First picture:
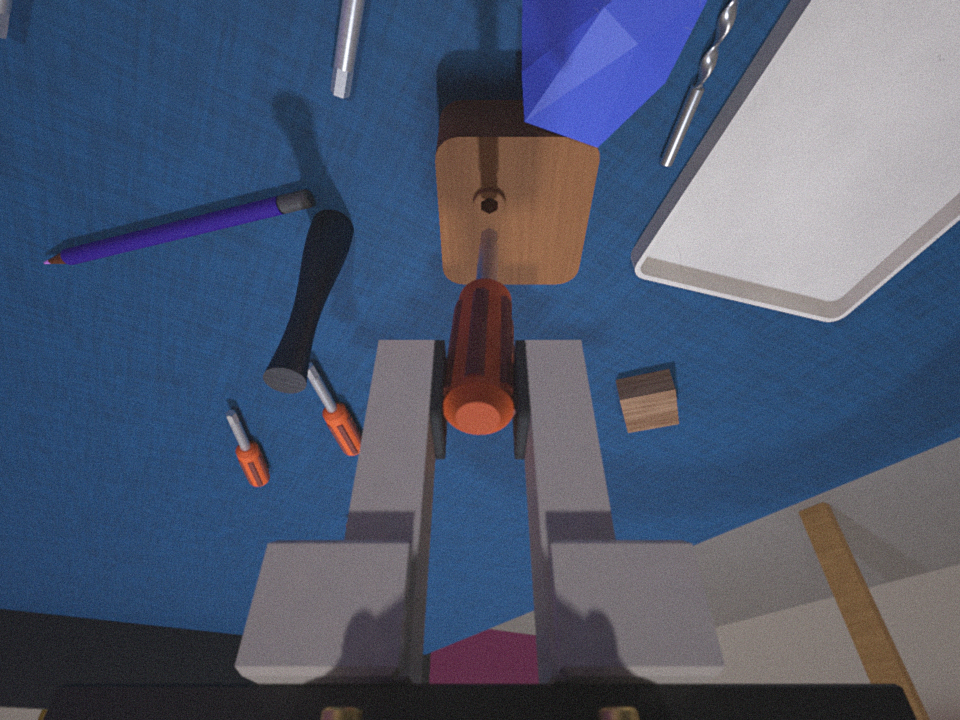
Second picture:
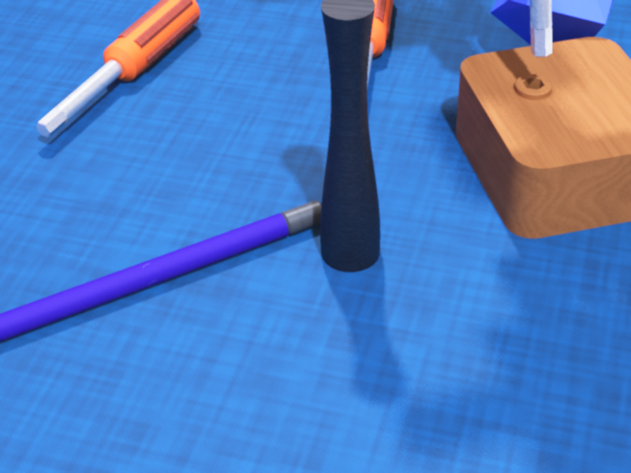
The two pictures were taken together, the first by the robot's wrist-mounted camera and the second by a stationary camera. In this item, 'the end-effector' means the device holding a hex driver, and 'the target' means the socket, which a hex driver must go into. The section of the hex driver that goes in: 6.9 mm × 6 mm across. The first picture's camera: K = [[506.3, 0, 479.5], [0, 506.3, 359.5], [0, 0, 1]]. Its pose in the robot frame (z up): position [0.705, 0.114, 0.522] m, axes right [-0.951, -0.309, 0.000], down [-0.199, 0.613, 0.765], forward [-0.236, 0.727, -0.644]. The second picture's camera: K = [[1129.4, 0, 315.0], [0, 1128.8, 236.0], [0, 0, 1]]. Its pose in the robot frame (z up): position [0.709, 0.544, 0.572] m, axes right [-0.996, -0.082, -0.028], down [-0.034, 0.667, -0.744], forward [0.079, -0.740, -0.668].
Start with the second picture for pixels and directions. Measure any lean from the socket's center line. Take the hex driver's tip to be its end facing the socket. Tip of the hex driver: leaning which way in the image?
Right

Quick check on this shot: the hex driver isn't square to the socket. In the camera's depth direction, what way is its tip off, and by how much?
Toward the camera, 11°

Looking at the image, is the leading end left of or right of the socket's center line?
right

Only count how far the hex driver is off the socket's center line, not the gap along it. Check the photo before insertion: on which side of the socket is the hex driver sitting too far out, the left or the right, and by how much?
The right, 1 mm

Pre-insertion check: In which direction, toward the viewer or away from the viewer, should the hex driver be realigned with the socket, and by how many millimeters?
Away from the viewer, 3 mm

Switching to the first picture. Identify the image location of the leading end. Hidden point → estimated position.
(489, 235)

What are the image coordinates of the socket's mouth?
(489, 205)

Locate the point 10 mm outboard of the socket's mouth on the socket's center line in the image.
(489, 221)

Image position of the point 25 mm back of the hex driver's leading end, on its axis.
(487, 266)

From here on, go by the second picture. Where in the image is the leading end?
(541, 54)

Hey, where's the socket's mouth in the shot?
(533, 83)

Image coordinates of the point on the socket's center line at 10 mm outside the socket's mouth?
(536, 58)

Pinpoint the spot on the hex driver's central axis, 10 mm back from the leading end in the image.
(541, 25)

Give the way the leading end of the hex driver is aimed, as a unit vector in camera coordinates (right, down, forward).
[0.12, 0.86, 0.49]

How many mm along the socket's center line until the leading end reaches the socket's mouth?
14 mm

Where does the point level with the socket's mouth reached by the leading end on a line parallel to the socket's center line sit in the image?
(537, 89)

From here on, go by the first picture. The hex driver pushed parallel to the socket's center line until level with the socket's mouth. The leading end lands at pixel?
(488, 213)

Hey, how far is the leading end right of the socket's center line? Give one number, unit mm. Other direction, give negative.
0
